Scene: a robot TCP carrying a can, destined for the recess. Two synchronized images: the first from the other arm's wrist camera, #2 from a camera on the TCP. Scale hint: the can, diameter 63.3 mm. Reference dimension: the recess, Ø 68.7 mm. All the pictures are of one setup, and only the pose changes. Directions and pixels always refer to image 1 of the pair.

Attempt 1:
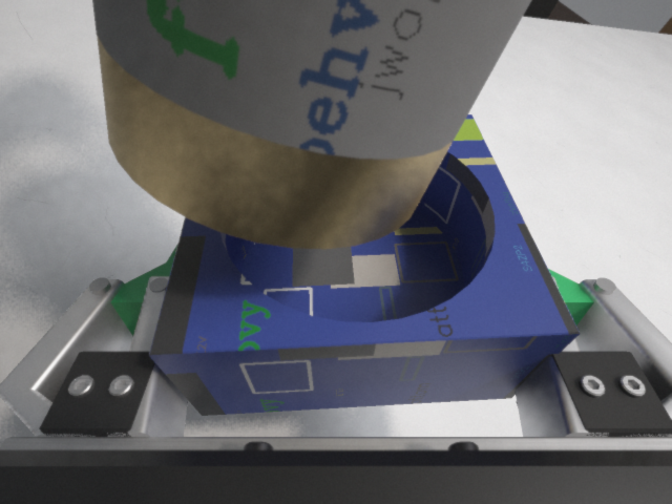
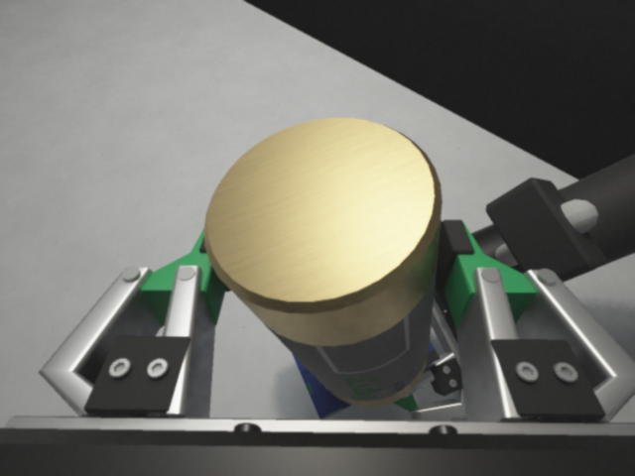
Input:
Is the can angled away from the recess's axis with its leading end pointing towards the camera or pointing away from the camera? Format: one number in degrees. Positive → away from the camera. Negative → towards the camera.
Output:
-6

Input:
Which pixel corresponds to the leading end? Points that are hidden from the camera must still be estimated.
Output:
[278, 149]

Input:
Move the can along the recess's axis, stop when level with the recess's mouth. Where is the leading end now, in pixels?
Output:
[286, 208]

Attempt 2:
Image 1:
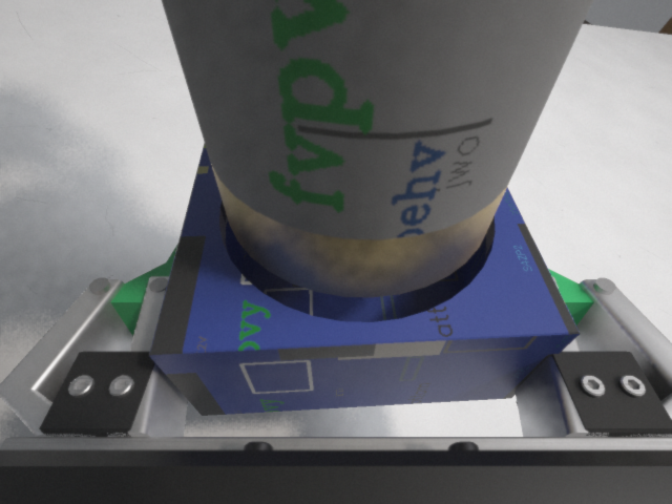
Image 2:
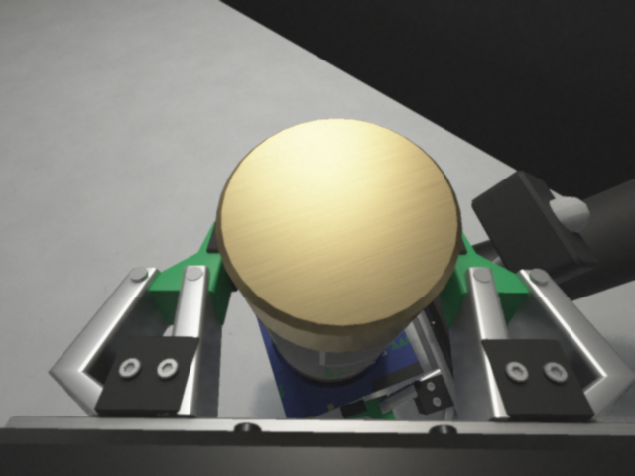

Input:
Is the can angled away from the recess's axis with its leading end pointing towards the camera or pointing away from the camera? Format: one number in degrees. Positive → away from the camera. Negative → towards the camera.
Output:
0

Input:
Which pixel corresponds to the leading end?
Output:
[357, 193]

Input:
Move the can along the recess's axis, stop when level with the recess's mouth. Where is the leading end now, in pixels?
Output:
[356, 201]

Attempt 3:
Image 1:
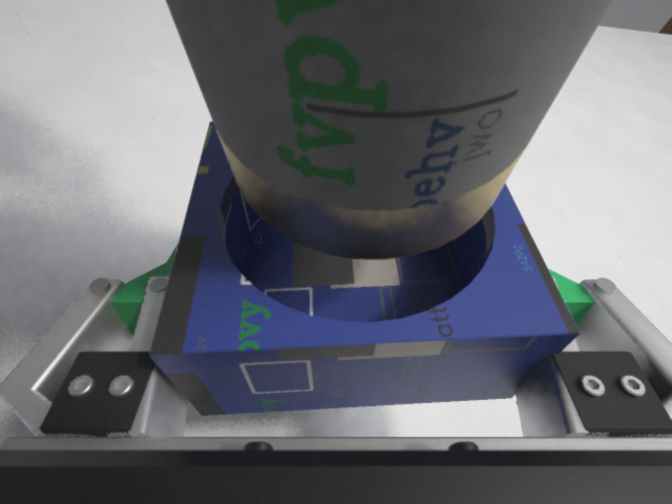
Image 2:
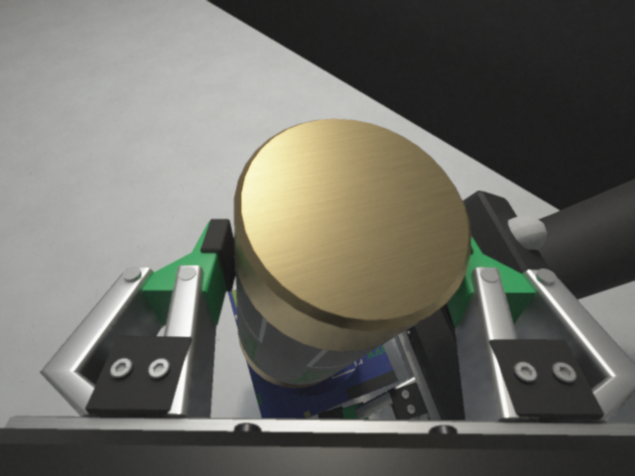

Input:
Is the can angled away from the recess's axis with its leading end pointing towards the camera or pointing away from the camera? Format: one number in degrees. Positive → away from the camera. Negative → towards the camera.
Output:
+11

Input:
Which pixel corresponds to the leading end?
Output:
[367, 144]

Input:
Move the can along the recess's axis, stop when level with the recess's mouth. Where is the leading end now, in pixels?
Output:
[363, 186]
